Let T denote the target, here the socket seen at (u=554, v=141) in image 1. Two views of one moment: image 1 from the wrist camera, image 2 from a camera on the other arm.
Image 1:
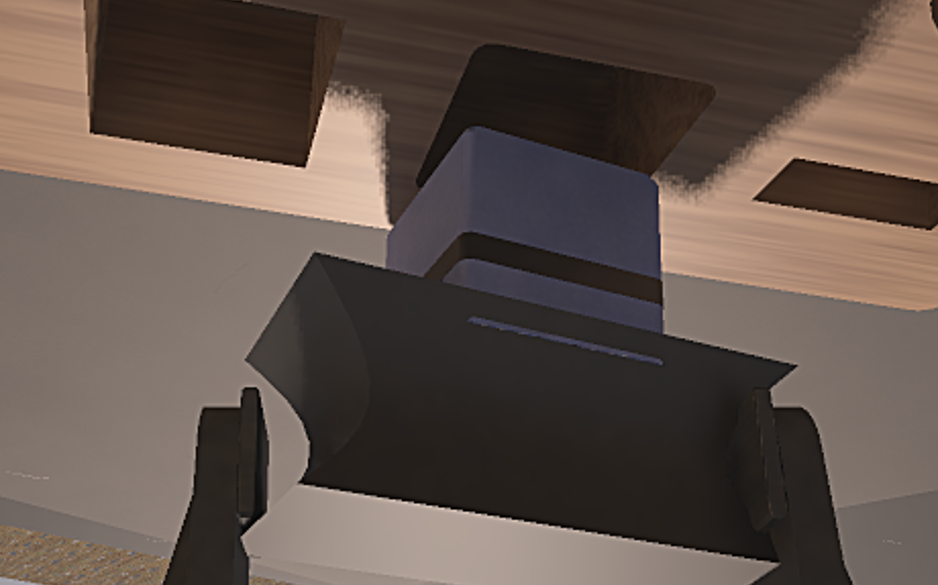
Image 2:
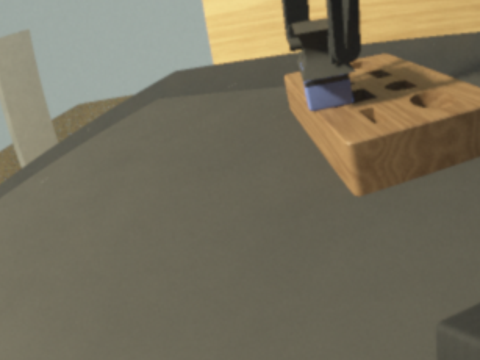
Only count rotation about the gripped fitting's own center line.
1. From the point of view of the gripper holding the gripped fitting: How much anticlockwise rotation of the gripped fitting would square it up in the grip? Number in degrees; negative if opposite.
19.8
